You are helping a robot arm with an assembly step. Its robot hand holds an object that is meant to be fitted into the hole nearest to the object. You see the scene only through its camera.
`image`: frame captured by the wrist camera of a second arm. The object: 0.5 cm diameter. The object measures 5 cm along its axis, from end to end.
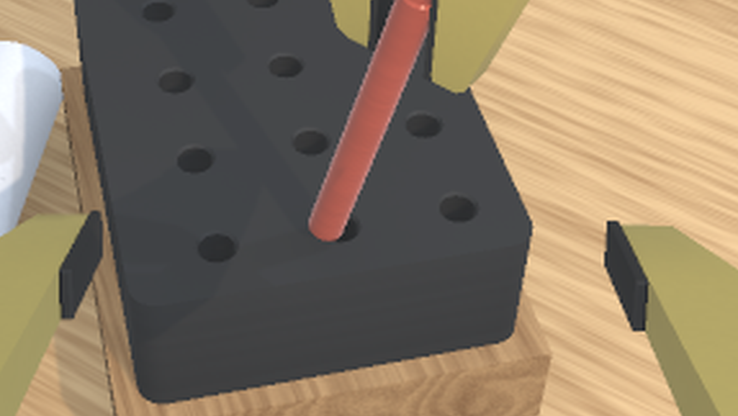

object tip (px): x=325, y=227
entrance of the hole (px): x=339, y=226
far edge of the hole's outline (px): x=339, y=212
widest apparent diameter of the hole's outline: 37 px
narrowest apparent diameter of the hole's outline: 27 px
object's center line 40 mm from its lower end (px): x=399, y=45
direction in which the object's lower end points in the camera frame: [-0.22, 0.62, 0.75]
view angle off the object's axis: 36°
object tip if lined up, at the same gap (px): x=339, y=213
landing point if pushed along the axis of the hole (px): x=324, y=239
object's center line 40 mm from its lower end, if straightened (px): x=334, y=6
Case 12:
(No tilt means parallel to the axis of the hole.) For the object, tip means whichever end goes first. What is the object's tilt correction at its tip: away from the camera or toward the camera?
The tip needs 8° toward the camera.
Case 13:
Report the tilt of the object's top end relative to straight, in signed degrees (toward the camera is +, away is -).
+8°
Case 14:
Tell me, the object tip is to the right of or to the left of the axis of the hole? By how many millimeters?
left, 2.0 mm
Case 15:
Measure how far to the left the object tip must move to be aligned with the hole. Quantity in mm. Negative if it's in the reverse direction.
-2.0
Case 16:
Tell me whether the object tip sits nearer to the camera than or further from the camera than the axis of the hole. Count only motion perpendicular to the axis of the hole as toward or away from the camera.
nearer
